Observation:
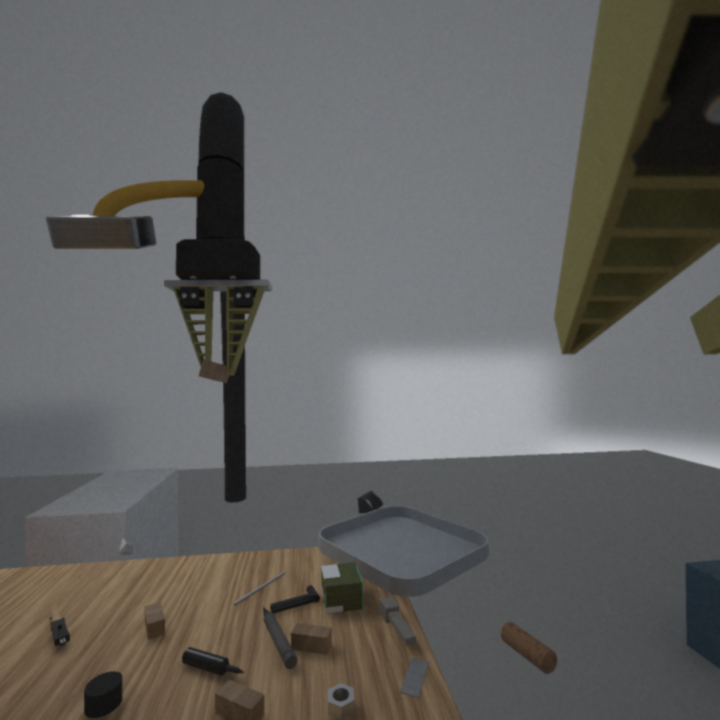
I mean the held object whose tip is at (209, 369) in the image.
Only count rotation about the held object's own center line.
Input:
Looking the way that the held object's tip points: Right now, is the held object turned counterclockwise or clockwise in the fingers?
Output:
counterclockwise
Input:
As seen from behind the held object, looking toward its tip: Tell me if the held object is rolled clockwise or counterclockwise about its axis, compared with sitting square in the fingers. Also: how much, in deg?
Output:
counterclockwise, 16°
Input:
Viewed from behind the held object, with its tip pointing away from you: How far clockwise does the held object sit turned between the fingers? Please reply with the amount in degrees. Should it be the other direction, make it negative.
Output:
-16
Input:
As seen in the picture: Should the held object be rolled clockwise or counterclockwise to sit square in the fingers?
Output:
counterclockwise
